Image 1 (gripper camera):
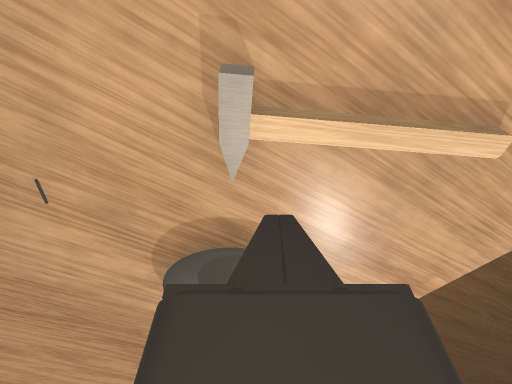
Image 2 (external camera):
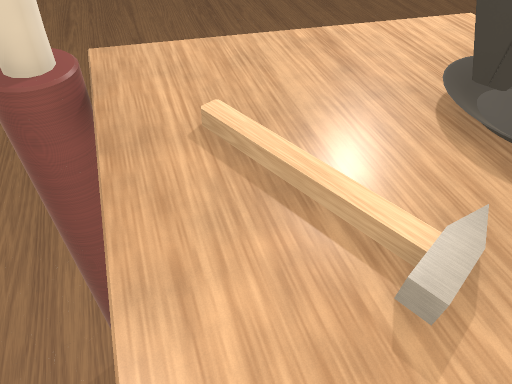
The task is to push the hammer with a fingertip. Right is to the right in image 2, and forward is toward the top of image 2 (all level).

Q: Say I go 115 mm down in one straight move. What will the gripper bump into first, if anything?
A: The hammer
